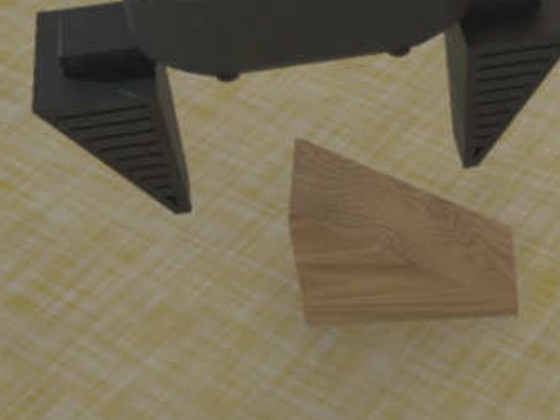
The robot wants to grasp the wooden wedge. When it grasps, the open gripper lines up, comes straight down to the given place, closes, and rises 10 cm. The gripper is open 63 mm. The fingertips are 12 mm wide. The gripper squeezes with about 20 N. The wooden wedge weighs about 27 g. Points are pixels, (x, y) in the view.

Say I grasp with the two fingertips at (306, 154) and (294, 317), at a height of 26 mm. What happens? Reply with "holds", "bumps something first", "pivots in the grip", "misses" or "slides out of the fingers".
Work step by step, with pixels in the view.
Way in: clear.
The fingers overlap it by 16 mm from their tips.
Width at the pads: 32 mm
Once gripped, the pads press on it head-on.
Weight: about 27 g
Center of mass: (378, 245), 20 mm horizontally from the middle of where it's gripped
The pads can hold that.
Answer: holds
